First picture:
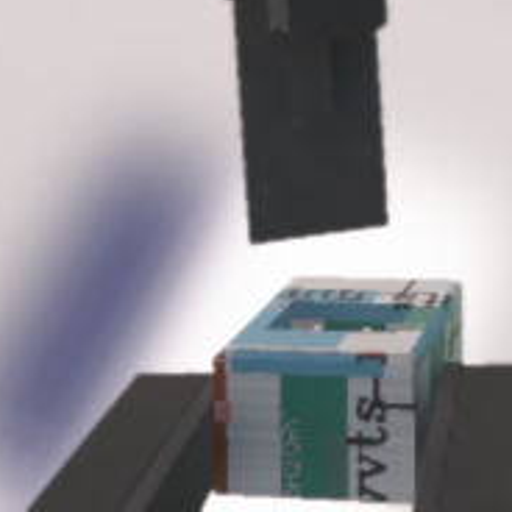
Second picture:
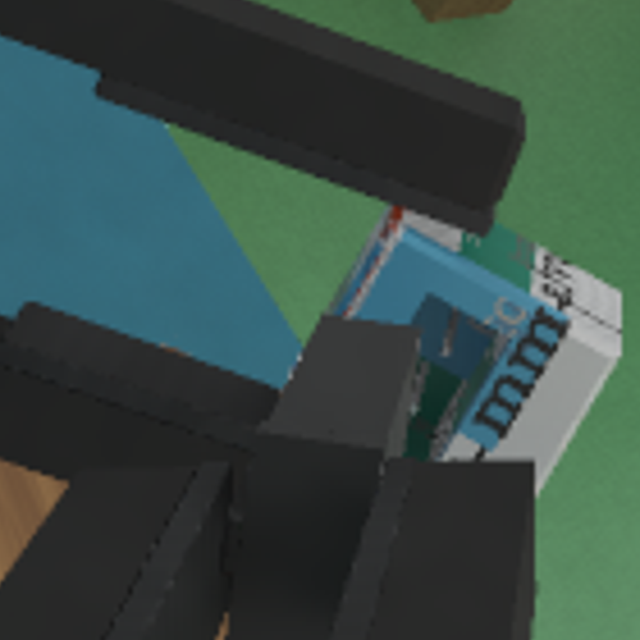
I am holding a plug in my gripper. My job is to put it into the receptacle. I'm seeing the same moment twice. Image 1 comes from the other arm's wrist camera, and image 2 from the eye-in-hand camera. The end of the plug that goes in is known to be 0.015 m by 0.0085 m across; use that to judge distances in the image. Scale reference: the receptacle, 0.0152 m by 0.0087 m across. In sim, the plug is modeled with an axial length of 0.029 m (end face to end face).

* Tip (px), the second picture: x=359, y=407
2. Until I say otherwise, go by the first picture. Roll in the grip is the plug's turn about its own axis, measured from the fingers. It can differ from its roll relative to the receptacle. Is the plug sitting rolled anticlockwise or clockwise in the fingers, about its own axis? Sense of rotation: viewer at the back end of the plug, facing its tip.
Clockwise
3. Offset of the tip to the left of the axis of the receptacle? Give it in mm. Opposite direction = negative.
2
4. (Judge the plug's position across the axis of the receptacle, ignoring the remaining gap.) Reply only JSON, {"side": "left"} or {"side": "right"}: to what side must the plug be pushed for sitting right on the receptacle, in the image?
{"side": "right"}
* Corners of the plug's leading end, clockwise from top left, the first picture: x=249, y=223, x=382, y=205, x=389, y=227, x=248, y=247
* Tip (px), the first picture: x=318, y=225
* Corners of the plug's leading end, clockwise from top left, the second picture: x=322, y=312, x=423, y=326, x=395, y=502, x=295, y=488
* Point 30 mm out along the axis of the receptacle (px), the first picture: x=336, y=59
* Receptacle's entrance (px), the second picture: x=427, y=387
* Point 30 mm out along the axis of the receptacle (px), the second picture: x=388, y=546
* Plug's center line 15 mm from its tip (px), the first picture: x=309, y=92
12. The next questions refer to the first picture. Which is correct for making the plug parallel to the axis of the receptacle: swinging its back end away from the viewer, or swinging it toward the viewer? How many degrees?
1° away
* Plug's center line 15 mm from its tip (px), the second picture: x=332, y=478
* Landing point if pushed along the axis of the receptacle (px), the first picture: x=320, y=335
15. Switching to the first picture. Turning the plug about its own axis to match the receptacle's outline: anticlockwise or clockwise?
Clockwise
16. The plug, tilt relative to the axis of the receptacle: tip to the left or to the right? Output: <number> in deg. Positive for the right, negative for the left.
3
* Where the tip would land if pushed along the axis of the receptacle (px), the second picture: x=377, y=351
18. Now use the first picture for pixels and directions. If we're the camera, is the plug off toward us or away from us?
toward us
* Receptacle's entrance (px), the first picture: x=341, y=316
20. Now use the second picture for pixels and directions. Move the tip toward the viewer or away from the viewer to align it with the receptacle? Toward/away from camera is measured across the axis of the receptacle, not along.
Away
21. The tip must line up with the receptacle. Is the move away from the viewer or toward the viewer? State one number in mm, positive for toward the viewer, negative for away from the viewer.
-2
